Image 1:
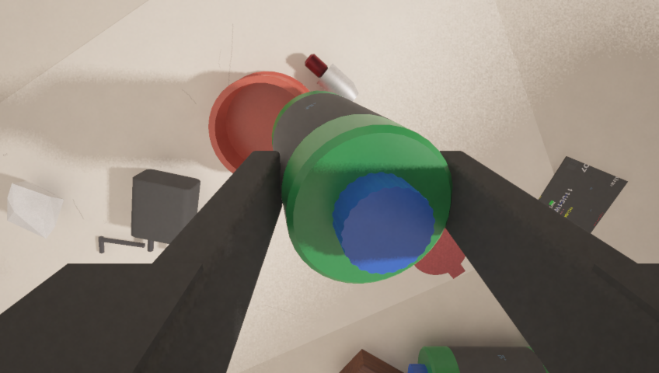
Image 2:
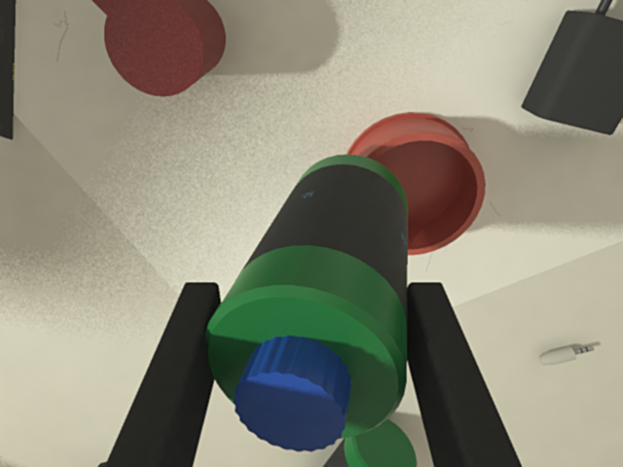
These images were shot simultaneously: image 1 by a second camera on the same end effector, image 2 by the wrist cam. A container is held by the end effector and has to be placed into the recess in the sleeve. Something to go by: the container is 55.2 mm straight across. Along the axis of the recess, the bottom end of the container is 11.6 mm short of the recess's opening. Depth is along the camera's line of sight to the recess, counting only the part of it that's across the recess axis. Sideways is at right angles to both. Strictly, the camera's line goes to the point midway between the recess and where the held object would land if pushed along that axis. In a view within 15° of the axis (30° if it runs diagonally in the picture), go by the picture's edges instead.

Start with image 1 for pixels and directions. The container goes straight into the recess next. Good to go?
Not yet. Swing the container's back end 11.5° left, pivoting on its leading end. Move the container 34.8 mm left. Then guide it straight in.
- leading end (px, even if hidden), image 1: (318, 138)
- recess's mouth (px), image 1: (263, 133)
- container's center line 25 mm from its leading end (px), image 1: (326, 148)
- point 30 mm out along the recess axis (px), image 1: (253, 143)
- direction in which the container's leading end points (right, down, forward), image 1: [-0.20, -0.36, 0.91]
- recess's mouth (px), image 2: (416, 199)
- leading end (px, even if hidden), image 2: (349, 208)
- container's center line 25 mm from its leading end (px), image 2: (341, 232)
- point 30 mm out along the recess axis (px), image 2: (430, 228)
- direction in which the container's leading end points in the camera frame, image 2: [0.20, -0.47, 0.86]
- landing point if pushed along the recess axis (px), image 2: (347, 197)
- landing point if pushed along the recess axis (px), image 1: (319, 134)
